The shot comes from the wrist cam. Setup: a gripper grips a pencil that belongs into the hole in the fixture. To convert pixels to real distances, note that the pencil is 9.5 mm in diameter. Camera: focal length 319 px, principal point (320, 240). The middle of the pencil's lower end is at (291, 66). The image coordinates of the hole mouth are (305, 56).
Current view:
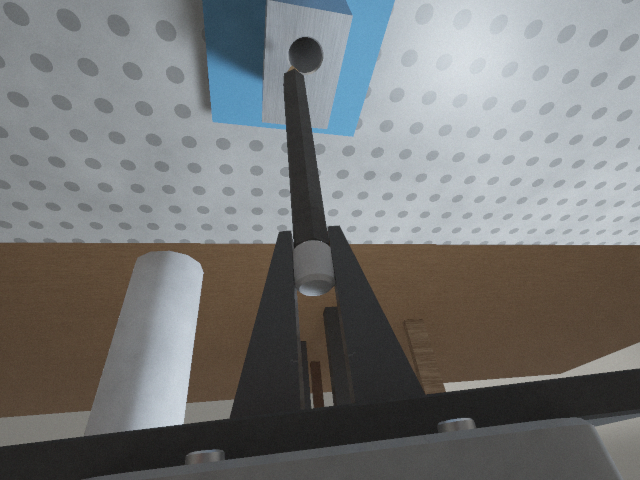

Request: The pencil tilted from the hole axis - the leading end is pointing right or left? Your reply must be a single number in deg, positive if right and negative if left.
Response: 0
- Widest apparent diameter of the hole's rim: 36 px
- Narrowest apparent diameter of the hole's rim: 33 px
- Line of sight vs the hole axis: 23 degrees
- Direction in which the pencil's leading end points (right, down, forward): [-0.10, -0.79, 0.61]
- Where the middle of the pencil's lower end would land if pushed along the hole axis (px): (291, 57)
